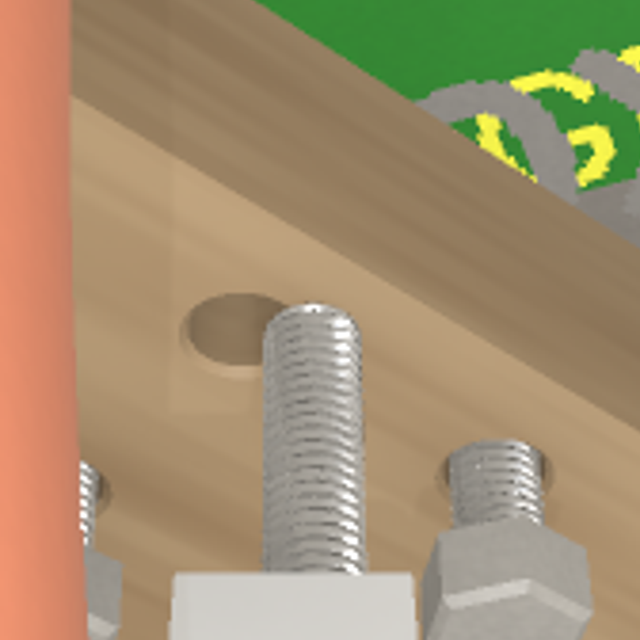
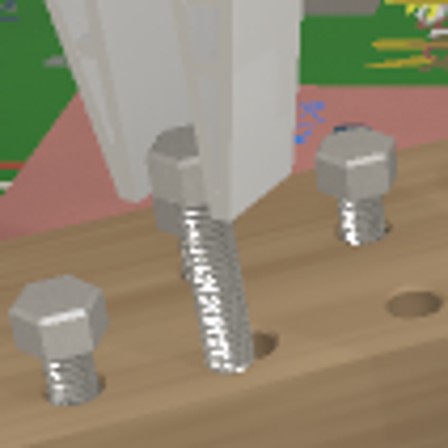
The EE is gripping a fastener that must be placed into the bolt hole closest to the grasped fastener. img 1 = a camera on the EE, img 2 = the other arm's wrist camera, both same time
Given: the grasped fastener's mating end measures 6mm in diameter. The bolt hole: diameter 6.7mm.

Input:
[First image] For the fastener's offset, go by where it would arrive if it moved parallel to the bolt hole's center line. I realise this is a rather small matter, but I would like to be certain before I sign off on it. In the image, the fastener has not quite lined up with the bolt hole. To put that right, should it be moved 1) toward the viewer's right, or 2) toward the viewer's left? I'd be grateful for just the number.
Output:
2
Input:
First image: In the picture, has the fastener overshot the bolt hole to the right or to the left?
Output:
It has overshot to the right.
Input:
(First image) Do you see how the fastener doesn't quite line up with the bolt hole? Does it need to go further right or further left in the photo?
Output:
It needs to go further left.
